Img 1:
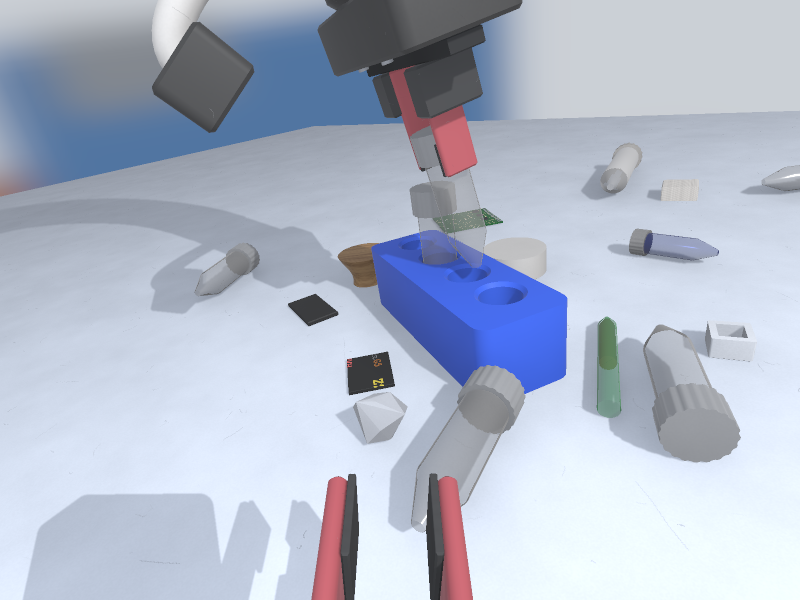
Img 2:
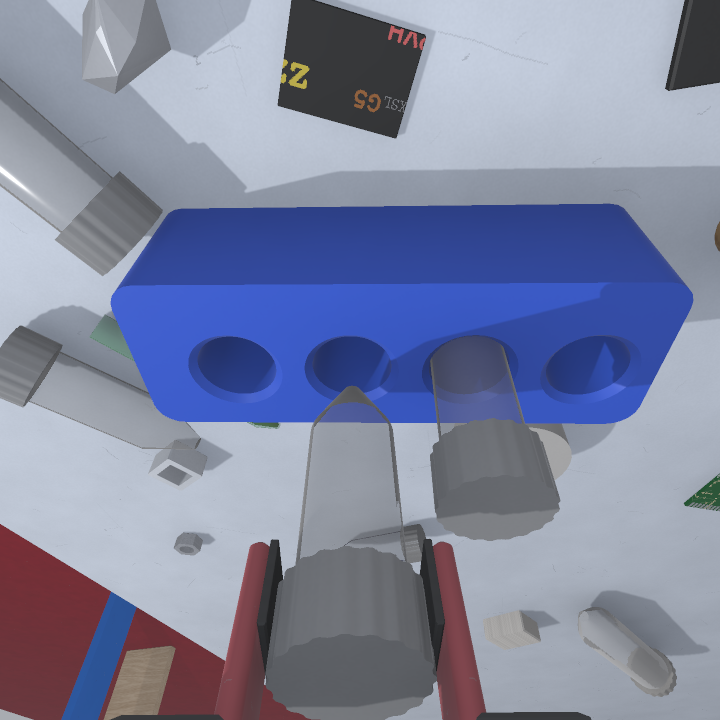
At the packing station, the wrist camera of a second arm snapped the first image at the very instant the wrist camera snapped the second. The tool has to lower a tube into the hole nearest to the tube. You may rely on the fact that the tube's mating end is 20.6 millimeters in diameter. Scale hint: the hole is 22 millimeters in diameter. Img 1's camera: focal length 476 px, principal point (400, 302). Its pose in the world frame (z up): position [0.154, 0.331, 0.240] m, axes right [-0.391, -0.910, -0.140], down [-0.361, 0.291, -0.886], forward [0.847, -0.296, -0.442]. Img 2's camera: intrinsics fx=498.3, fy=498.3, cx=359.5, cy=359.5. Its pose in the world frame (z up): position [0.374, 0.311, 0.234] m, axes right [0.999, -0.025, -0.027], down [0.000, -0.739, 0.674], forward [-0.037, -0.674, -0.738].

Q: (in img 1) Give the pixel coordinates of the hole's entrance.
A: (466, 272)

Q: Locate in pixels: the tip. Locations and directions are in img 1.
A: (476, 265)

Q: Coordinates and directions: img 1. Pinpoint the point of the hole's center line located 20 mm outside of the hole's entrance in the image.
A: (463, 237)

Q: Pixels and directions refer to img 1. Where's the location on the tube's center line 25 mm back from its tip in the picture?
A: (464, 224)

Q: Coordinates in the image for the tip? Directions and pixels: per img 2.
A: (352, 393)

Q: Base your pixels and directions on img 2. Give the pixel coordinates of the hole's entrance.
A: (351, 371)

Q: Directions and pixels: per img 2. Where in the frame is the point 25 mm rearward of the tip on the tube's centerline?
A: (351, 453)

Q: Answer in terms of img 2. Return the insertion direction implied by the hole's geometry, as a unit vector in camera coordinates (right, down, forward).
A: [0.03, -0.67, 0.74]

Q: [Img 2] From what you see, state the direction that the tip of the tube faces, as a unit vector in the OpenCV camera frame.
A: [-0.01, -0.52, 0.86]

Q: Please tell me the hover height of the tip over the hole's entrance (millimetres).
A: 2 mm

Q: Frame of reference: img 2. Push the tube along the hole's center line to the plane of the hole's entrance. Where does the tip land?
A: (352, 387)

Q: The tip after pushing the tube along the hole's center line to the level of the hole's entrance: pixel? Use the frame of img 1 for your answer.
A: (476, 269)

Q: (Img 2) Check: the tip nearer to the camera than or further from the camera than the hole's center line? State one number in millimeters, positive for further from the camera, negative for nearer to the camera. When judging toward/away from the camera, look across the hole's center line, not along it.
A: 6

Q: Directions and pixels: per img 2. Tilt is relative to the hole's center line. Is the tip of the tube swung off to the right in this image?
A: No.

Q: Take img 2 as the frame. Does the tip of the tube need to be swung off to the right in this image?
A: Yes.

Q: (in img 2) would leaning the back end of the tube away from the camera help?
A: yes

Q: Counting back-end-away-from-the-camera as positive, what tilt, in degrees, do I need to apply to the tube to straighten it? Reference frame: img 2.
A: 11 degrees

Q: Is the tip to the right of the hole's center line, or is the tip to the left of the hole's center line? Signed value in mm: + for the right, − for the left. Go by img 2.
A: 0
